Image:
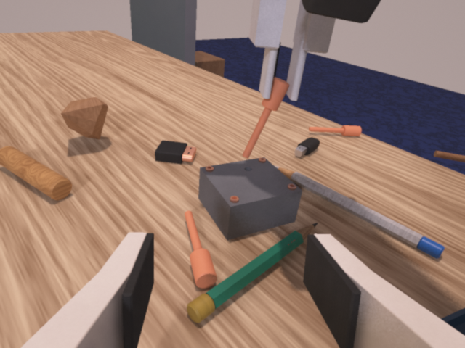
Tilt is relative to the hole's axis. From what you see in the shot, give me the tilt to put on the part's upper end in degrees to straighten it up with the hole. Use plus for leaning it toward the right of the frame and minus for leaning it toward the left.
-17°
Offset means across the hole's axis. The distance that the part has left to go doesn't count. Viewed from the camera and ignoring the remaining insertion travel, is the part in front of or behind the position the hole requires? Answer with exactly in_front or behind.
behind
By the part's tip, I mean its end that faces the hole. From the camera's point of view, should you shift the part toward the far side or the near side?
The near side
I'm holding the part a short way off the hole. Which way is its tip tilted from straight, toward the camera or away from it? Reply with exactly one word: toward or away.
toward
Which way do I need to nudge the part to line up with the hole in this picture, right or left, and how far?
Right, 3.3 mm
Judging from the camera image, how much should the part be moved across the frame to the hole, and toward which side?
3.3 mm toward the right
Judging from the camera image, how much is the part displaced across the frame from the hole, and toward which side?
3.3 mm toward the left
